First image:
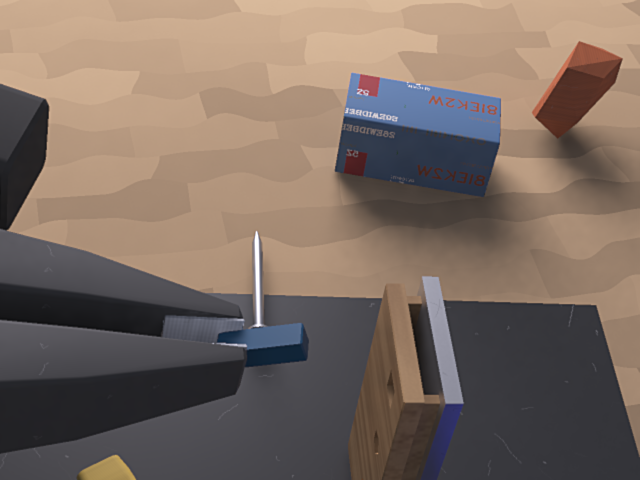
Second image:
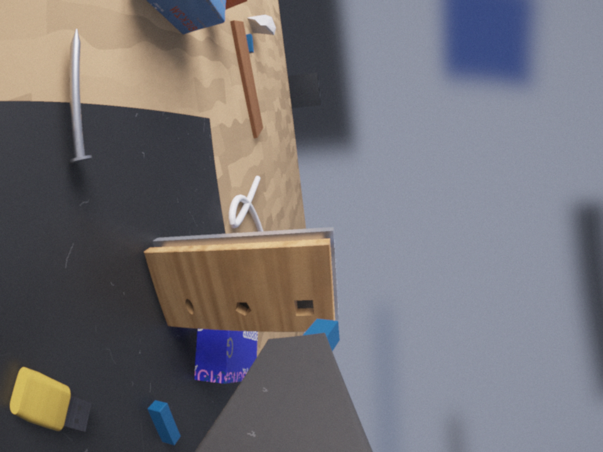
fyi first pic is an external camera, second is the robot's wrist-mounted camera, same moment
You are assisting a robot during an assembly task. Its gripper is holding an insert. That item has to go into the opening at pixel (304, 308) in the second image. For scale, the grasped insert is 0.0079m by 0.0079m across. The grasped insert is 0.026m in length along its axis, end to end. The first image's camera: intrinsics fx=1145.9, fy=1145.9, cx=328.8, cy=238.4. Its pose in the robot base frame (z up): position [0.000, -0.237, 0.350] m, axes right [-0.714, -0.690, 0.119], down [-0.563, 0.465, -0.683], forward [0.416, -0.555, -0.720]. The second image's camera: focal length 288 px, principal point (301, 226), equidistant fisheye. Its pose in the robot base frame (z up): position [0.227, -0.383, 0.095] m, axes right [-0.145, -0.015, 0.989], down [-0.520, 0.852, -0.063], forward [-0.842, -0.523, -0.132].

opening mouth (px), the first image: (390, 388)
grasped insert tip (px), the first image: (305, 341)
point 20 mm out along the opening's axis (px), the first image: (323, 388)
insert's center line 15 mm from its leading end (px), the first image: (255, 347)
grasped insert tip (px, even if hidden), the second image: (328, 328)
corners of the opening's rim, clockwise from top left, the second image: (294, 300), (312, 299), (314, 315), (296, 315)
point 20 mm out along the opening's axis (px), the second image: (299, 336)
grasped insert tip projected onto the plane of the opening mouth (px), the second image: (330, 291)
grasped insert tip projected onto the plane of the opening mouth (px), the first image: (393, 342)

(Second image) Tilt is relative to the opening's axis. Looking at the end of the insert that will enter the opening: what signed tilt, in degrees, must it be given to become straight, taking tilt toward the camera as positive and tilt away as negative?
3°

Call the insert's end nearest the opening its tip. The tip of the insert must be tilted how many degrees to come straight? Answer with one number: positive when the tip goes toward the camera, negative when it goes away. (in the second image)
+3°

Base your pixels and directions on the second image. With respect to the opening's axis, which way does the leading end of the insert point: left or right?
right

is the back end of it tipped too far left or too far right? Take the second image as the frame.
left

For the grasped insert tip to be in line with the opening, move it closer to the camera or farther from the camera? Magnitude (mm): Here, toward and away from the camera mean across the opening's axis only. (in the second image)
farther, 10.0 mm

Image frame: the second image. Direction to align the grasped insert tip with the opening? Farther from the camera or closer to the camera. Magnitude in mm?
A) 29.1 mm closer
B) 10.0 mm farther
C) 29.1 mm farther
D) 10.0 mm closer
B

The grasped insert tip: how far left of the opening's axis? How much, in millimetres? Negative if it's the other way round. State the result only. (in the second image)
-10.5

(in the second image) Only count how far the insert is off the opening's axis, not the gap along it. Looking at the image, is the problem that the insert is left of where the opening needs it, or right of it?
It's right of it.

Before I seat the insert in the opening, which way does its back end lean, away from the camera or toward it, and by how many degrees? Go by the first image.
Away from the camera, by 20 degrees.

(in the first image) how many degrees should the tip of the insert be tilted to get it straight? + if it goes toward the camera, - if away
-20°

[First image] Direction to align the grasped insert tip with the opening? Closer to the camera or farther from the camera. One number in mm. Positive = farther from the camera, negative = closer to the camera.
4.8

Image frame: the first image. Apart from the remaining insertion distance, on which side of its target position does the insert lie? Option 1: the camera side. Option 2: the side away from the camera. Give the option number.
1

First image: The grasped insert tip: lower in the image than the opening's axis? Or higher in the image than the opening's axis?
higher

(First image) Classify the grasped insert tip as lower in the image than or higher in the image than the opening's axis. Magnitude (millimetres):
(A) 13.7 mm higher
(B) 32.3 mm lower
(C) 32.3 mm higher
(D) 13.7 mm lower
A
